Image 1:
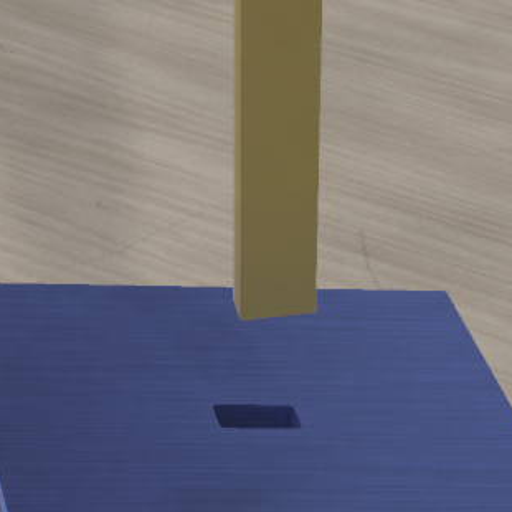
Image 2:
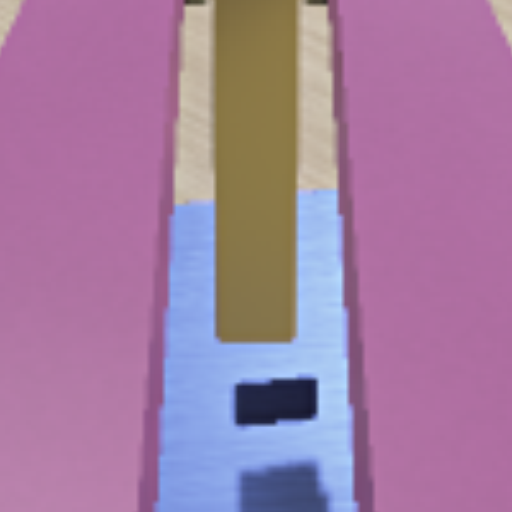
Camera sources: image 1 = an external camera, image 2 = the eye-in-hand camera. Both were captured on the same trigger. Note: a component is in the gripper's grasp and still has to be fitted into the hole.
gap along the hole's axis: 12.2 mm
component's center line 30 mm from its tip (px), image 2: [255, 75]
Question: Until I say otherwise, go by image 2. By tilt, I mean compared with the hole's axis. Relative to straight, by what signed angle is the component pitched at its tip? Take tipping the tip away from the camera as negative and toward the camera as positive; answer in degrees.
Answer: +5°
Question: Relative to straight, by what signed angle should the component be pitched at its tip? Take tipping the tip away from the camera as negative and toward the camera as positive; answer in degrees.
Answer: -5°
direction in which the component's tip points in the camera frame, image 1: [0.03, 0.80, 0.61]
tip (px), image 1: [274, 305]
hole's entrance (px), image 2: [275, 401]
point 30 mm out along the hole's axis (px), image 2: [229, 201]
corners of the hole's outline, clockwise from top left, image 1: [211, 404], [292, 405], [303, 428], [220, 428]
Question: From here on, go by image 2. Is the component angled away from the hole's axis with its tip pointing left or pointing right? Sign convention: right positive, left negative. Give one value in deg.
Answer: -9
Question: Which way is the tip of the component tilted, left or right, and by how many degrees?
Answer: Left, 9 degrees
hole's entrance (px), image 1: [257, 416]
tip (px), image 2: [255, 325]
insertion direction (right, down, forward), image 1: [-0.09, 0.87, 0.49]
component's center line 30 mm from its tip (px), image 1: [277, 29]
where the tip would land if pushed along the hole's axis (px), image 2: [273, 401]
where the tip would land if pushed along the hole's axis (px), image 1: [258, 416]
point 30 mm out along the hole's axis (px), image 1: [296, 134]
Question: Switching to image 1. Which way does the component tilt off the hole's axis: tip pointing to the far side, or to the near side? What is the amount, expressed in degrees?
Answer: far side, 9 degrees
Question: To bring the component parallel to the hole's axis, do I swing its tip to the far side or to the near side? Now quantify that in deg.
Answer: near side, 9 degrees
